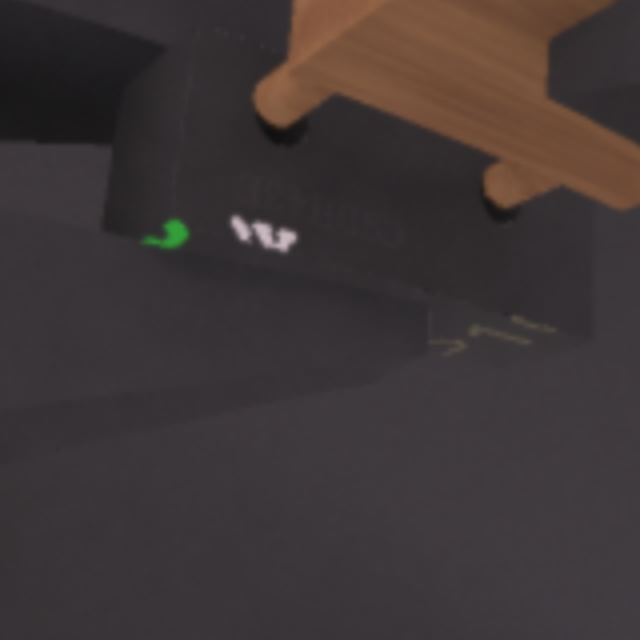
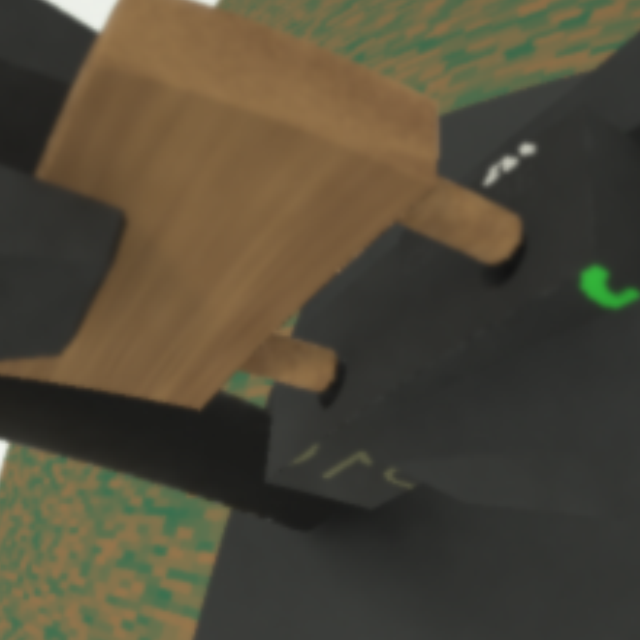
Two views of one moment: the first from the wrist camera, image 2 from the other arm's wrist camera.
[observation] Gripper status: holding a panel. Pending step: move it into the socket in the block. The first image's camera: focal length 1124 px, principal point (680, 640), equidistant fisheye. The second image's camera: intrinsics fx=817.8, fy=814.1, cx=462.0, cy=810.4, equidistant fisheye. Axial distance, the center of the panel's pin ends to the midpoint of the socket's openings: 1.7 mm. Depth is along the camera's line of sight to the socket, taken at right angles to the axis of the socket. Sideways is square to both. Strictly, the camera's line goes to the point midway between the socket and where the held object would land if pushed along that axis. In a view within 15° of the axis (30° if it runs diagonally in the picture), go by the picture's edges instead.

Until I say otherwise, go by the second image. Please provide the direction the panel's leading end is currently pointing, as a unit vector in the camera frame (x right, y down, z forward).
[0.78, -0.01, 0.63]
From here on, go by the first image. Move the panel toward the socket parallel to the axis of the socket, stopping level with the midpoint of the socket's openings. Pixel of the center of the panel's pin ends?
(383, 152)
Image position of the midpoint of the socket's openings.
(400, 159)
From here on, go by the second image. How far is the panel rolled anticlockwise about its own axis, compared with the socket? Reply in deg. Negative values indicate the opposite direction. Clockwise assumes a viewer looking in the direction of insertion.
0
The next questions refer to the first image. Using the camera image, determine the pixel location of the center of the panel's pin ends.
(393, 147)
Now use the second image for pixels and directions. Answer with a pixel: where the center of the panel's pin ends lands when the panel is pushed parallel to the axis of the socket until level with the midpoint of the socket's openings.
(418, 317)
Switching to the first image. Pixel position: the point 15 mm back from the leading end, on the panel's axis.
(487, 94)
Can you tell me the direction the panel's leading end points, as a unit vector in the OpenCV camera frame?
[-0.79, 0.07, 0.61]
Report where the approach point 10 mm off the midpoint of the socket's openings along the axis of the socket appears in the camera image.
(460, 129)
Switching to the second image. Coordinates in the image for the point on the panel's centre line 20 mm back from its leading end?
(231, 253)
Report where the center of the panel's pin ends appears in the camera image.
(405, 312)
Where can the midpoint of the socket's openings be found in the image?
(405, 326)
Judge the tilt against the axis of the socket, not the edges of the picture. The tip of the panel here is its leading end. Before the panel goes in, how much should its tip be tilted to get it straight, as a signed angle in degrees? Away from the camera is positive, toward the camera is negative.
-2°
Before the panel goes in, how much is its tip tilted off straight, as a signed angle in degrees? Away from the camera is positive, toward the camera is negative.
+2°
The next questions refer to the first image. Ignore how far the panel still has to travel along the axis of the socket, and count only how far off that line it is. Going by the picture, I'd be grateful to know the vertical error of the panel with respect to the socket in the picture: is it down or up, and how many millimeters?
Up, 2 mm
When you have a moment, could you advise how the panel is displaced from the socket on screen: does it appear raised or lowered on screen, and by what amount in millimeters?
Raised, 2 mm
